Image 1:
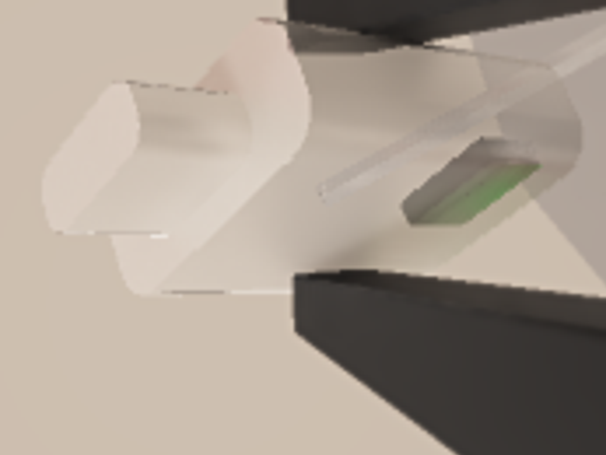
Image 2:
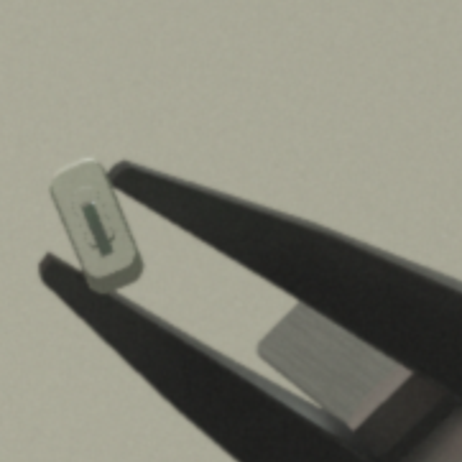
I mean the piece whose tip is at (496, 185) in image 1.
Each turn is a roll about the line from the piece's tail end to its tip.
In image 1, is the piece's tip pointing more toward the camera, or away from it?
away

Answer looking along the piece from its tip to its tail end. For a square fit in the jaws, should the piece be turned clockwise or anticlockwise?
anticlockwise

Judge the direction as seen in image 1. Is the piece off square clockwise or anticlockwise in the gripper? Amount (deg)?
32 degrees anticlockwise

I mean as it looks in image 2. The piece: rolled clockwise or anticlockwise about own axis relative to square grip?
clockwise

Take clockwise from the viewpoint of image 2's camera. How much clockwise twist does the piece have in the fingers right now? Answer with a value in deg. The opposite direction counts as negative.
32
